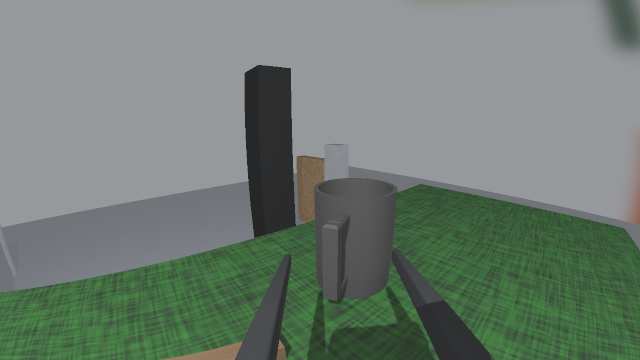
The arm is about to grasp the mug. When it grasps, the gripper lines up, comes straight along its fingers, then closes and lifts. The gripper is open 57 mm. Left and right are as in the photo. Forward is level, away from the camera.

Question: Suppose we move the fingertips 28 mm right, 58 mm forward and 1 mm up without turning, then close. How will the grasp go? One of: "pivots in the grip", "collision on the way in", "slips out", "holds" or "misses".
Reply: collision on the way in

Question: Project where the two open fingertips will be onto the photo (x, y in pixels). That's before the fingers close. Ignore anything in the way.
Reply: (335, 218) and (405, 215)

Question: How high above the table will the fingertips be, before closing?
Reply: 84 mm

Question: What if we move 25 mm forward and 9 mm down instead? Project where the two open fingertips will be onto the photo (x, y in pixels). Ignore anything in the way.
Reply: (295, 251) and (380, 248)

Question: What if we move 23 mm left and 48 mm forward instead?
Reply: (267, 224) and (343, 223)

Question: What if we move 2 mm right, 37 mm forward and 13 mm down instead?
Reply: (300, 247) and (378, 244)

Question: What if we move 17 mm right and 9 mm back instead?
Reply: (322, 267) and (425, 260)

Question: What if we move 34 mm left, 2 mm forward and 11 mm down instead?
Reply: (237, 270) and (332, 271)

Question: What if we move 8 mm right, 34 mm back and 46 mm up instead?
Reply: (295, 195) and (443, 191)

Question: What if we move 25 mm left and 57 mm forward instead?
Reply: (267, 220) and (341, 219)

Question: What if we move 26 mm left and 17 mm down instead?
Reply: (250, 280) and (346, 281)
